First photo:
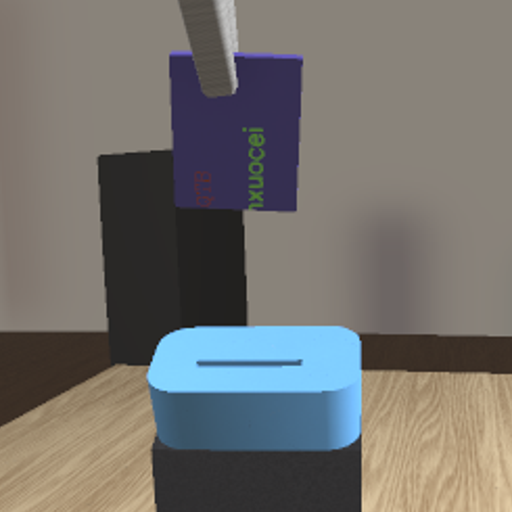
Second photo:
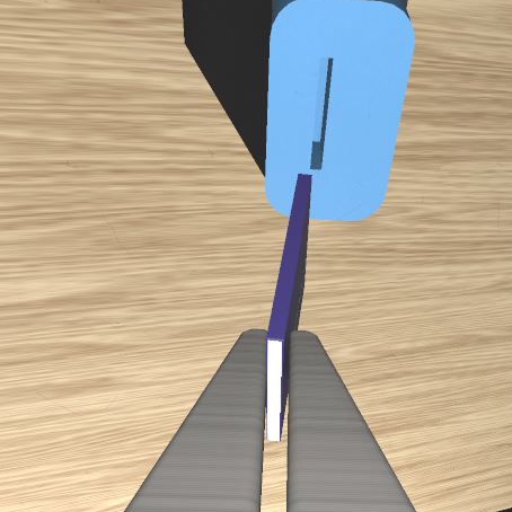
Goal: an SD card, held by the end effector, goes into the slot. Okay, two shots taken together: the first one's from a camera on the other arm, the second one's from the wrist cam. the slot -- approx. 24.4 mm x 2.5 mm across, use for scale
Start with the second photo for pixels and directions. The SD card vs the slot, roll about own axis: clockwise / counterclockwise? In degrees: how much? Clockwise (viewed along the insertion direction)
Counterclockwise, 1°
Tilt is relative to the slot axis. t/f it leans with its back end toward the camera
false
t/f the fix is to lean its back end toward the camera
true
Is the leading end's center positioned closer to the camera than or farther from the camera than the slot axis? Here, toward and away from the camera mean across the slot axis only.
Farther
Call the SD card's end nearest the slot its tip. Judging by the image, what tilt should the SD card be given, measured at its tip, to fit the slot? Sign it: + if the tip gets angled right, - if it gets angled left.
-7°
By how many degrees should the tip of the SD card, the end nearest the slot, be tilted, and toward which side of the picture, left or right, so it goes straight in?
7° to the left
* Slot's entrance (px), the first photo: x=248, y=363
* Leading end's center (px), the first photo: x=235, y=207
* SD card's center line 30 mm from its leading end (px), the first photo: x=235, y=64
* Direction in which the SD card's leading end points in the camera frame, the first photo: [0.00, 0.76, 0.65]
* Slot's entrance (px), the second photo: x=320, y=117
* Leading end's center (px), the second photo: x=301, y=234
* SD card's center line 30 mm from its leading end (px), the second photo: x=276, y=383
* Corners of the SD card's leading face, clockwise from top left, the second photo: x=298, y=172, x=312, y=174, x=304, y=285, x=293, y=283
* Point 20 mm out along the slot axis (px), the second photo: x=323, y=167
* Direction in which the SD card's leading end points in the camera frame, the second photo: [0.12, -0.77, 0.63]
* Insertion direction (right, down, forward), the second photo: [0.01, -0.71, 0.70]
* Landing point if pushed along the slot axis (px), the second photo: x=301, y=121
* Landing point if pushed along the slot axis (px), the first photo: x=251, y=372
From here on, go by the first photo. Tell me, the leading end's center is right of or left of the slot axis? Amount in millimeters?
0 mm
